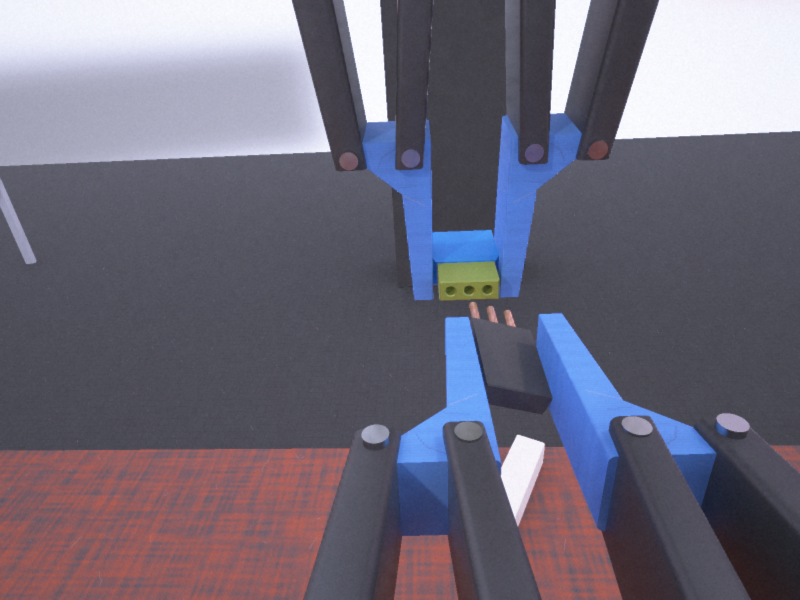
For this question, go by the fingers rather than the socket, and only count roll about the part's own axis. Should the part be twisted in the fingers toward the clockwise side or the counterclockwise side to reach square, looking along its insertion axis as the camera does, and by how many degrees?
the counterclockwise side, 20 degrees
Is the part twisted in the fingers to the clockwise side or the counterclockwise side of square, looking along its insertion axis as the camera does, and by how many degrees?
the clockwise side, 20 degrees
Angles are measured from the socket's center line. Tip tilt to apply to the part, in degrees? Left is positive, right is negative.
-2°
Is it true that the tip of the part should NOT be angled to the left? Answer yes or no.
yes
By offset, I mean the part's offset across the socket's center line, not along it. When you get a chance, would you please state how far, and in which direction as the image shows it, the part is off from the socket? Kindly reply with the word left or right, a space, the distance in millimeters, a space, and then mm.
right 4.6 mm
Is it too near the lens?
No
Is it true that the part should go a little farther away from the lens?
No
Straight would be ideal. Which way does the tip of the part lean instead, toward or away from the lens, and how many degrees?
Toward the lens, 5°
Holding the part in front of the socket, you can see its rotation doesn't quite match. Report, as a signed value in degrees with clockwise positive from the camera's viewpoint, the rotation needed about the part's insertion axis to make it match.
-20 degrees
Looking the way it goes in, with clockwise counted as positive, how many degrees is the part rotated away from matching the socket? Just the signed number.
+20
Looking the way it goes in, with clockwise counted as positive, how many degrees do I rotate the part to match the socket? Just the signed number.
-20
